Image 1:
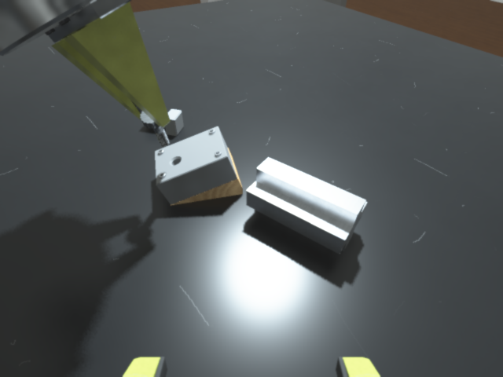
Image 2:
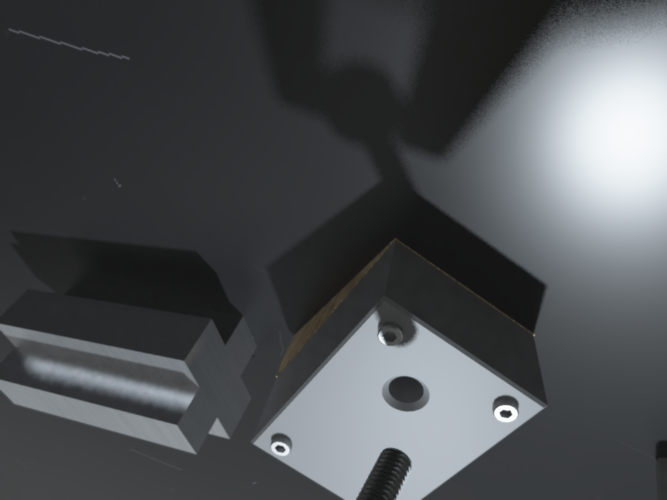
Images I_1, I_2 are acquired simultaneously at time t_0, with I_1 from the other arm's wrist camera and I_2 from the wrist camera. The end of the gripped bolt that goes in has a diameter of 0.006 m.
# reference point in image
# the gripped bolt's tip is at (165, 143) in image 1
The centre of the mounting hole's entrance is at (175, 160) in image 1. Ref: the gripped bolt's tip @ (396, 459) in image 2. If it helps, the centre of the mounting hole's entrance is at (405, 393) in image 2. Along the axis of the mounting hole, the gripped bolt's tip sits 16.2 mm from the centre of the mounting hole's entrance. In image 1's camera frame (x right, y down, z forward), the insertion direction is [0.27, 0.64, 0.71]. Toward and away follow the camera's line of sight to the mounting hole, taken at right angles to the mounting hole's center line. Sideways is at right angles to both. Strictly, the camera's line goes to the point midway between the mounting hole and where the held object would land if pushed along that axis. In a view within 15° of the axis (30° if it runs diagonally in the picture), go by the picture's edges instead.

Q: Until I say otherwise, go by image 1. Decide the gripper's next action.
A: Tilt the gripped bolt's rear end 5.7 degrees left and 15.3 degrees away from the camera, pivoting on its leading end. Then push it straight in.
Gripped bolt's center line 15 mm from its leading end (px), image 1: (158, 128)
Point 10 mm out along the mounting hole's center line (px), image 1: (169, 150)
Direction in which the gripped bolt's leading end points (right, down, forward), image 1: [0.05, 0.53, 0.85]
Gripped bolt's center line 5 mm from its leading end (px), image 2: (385, 482)
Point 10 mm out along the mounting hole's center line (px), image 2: (401, 432)
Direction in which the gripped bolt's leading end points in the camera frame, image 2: [0.45, -0.44, 0.77]
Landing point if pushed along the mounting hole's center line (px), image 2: (404, 394)
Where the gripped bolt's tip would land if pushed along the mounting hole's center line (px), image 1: (175, 160)
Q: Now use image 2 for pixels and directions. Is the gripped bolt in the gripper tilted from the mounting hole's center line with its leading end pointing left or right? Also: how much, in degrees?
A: Right, 16.3 degrees
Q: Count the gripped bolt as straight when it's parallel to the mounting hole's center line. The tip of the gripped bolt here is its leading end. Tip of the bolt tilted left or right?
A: Right
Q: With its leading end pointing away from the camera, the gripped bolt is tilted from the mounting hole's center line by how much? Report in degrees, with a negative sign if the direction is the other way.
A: -1.1
